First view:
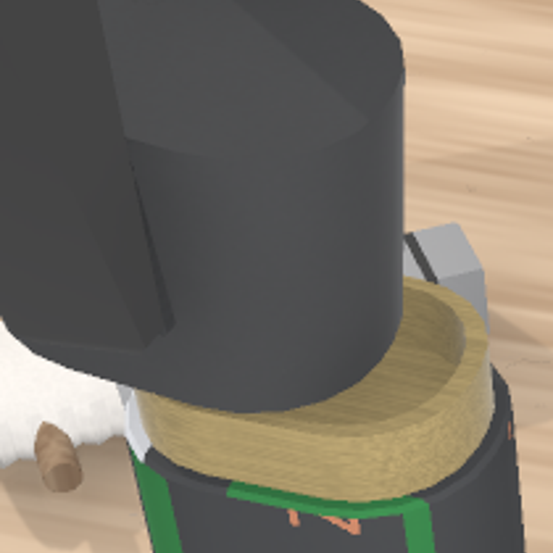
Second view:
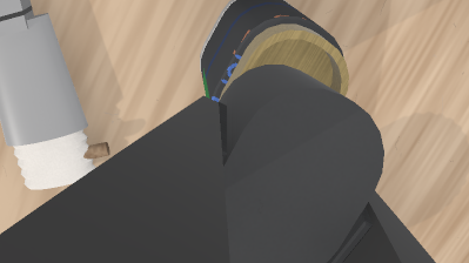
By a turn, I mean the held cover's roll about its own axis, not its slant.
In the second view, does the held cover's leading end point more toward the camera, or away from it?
Away
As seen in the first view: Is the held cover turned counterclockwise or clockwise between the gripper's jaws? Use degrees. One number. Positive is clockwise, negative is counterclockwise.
0
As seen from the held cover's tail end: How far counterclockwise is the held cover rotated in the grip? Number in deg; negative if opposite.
0
